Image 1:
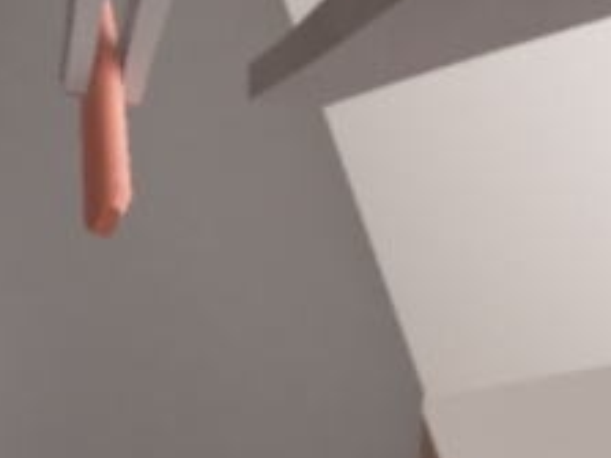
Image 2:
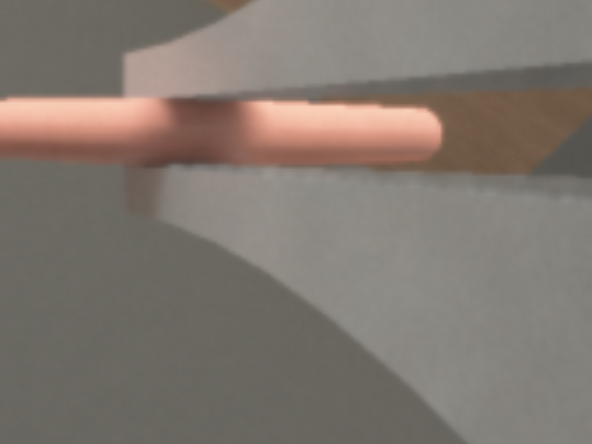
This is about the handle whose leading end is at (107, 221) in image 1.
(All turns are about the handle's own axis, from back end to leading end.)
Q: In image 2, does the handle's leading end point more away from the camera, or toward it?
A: away
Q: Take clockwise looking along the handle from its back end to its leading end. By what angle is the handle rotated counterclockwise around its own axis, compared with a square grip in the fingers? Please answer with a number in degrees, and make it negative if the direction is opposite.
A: 6
